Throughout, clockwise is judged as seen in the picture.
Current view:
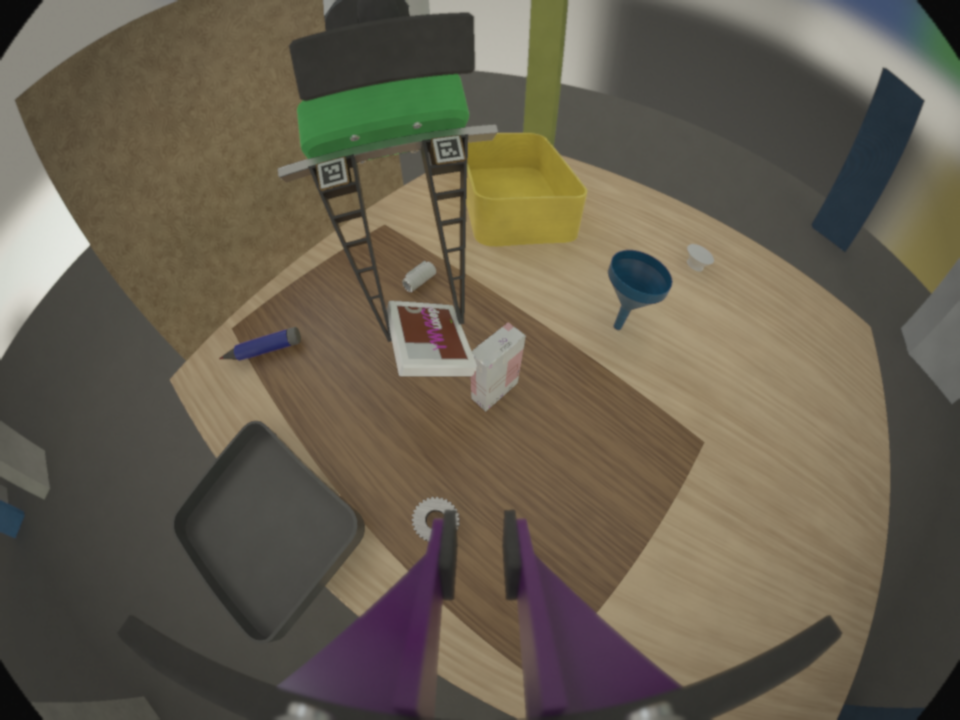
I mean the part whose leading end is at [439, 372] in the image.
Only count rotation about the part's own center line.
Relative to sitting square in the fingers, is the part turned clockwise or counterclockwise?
clockwise
